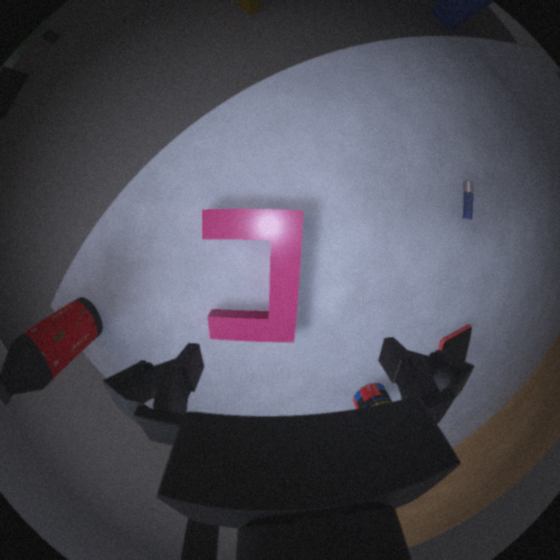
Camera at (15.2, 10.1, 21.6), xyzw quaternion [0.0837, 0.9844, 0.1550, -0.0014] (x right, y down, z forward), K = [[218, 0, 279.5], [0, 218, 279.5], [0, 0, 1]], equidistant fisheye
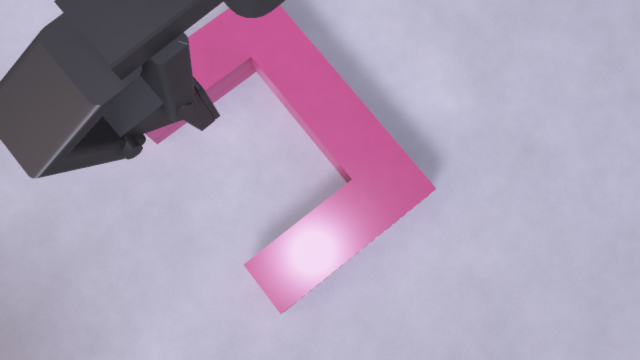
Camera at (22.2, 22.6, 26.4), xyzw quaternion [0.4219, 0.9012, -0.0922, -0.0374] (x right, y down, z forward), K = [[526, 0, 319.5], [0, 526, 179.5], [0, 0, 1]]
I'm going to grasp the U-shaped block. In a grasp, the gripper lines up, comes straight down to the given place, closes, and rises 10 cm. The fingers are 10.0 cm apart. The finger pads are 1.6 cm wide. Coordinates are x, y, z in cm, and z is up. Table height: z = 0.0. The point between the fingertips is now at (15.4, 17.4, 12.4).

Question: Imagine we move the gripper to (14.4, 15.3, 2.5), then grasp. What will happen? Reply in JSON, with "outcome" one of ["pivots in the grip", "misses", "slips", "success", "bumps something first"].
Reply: {"outcome": "misses"}

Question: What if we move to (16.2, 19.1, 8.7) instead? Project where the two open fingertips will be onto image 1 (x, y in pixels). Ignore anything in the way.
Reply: (213, 344) and (349, 342)

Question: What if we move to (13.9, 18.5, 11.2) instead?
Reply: (236, 356) and (392, 347)
